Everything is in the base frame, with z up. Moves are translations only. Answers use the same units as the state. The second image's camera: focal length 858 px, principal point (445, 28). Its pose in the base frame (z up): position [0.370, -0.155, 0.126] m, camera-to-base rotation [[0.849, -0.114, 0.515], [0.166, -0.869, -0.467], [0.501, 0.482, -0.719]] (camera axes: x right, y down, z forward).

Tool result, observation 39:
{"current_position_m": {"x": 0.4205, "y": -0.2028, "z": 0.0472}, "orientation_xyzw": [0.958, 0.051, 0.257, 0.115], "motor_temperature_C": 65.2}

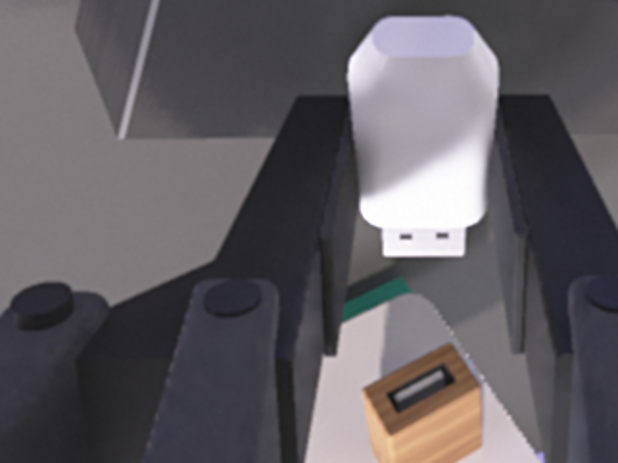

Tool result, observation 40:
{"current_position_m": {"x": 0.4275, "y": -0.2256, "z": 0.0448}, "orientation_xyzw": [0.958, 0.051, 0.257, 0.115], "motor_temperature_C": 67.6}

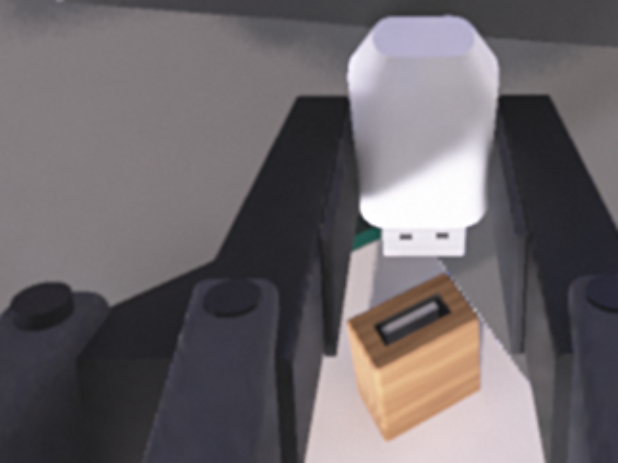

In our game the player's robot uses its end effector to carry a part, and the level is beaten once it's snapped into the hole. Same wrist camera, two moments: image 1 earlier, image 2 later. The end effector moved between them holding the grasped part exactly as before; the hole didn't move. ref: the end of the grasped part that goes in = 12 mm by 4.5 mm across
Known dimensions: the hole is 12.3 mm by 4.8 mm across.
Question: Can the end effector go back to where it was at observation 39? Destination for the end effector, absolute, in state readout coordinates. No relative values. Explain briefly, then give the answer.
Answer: Now at {"x": 0.4275, "y": -0.2256, "z": 0.0448}
Move by {"x": -0.0070, "y": 0.0228, "z": 0.0024}
x: 0.4275 - 0.0070 = 0.4205
y: -0.2256 + 0.0228 = -0.2028
z: 0.0448 + 0.0024 = 0.0472
Answer: {"x": 0.4205, "y": -0.2028, "z": 0.0472}
